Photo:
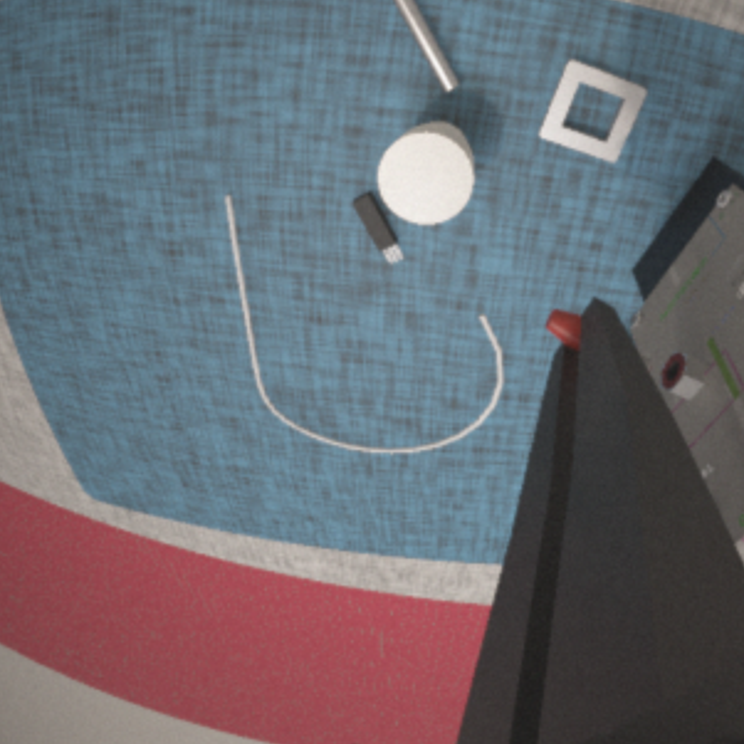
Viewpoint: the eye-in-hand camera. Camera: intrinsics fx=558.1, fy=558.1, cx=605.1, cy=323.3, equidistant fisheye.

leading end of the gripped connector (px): (648, 368)
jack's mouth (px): (672, 370)
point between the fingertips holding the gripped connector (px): (582, 328)
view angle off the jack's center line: 58.0 deg
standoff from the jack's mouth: 6.3 mm
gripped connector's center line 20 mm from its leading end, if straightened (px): (587, 342)
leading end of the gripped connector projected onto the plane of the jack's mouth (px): (665, 376)
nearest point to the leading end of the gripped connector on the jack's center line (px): (655, 363)

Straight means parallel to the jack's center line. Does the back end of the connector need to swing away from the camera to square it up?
No

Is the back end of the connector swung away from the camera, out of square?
Yes

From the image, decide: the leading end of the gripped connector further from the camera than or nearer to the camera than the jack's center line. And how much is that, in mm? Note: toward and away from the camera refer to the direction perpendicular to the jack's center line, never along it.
further, 2.4 mm

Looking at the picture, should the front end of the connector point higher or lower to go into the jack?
higher

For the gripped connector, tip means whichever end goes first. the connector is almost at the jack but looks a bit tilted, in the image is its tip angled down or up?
its tip is angled down.
